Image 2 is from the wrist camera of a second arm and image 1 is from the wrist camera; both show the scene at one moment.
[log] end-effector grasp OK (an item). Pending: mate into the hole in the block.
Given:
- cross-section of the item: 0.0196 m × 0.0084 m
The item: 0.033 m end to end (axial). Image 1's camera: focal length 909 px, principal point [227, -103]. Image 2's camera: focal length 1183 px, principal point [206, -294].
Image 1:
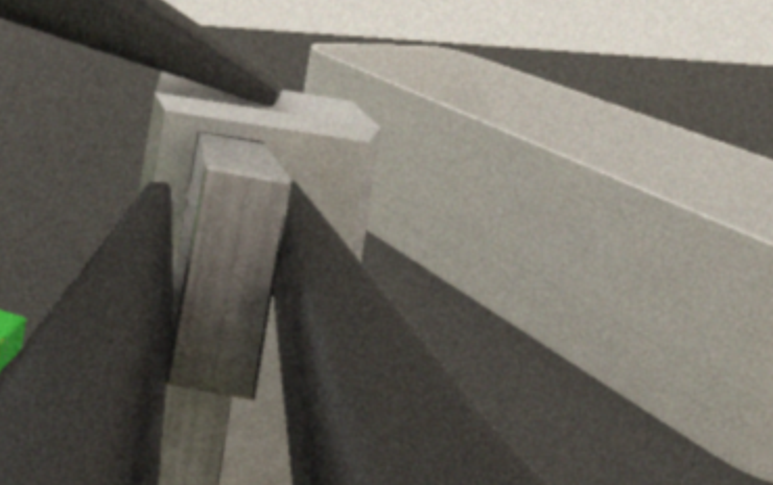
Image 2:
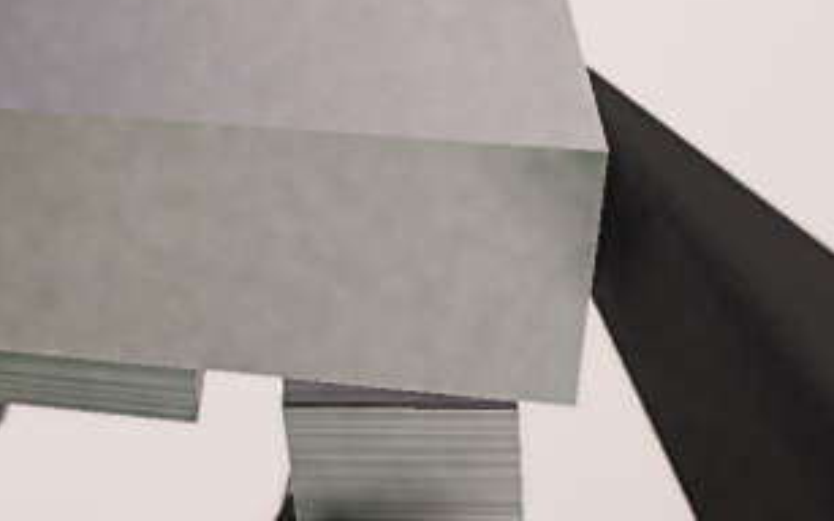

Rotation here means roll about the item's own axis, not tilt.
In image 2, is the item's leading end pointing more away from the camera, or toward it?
toward
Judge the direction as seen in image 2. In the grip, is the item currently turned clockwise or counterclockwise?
counterclockwise
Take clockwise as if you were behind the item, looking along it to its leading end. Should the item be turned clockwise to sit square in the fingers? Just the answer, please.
no
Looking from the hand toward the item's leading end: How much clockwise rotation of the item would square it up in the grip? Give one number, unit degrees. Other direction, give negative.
-11
